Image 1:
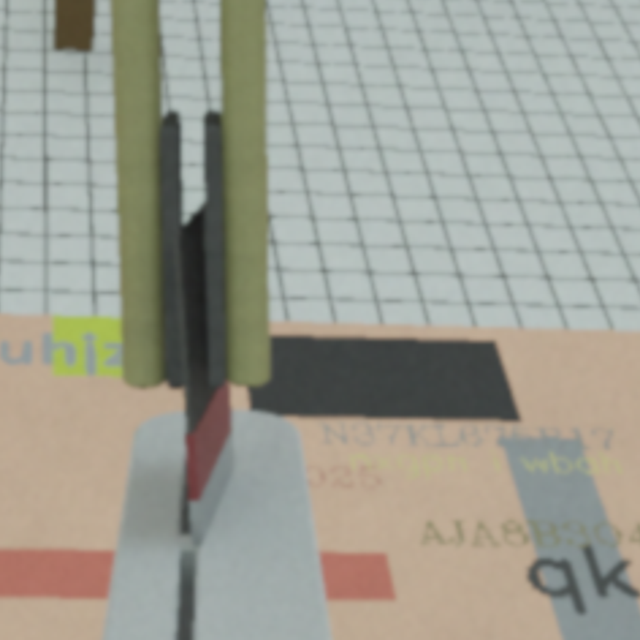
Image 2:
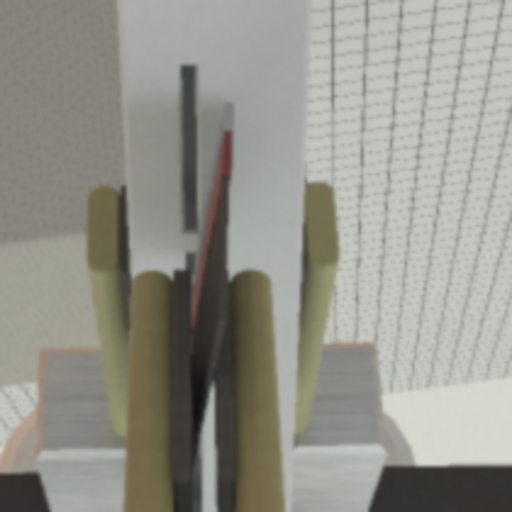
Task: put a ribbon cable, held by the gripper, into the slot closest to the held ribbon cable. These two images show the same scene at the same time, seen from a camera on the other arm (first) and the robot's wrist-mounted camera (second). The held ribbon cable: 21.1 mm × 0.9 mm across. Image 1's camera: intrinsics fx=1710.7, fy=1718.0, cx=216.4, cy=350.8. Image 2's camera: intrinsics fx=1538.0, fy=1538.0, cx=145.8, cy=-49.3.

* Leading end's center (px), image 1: (215, 503)
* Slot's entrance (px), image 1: (190, 491)
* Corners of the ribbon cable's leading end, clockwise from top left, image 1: (226, 467), (235, 467), (202, 545), (192, 545)
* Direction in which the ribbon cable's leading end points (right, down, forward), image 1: [0.06, 0.97, 0.25]
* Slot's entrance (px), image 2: (190, 152)
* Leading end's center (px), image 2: (213, 183)
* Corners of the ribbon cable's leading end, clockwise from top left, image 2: (224, 102), (234, 103), (203, 259), (195, 257)
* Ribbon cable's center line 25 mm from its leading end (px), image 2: (205, 386)
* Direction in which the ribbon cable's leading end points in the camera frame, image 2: [0.07, -0.57, 0.82]
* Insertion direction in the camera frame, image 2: [0.00, -0.58, 0.82]
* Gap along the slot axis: 0.2 mm
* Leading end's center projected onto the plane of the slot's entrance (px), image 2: (213, 182)
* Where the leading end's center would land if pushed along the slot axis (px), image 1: (215, 506)
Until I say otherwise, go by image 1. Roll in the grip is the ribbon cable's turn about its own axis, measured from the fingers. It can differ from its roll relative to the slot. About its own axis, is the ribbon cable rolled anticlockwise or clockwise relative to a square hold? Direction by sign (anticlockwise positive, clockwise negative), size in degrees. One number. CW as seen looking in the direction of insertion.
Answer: -8
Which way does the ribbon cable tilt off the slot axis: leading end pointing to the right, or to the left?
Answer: Right
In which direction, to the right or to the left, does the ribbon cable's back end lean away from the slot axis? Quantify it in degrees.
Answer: Left, 4 degrees
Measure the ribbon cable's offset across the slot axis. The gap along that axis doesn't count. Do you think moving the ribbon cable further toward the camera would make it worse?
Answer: Yes
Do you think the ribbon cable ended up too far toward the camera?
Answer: Yes
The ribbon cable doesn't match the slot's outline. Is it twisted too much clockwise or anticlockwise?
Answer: clockwise
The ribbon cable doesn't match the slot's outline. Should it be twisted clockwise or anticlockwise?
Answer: anticlockwise
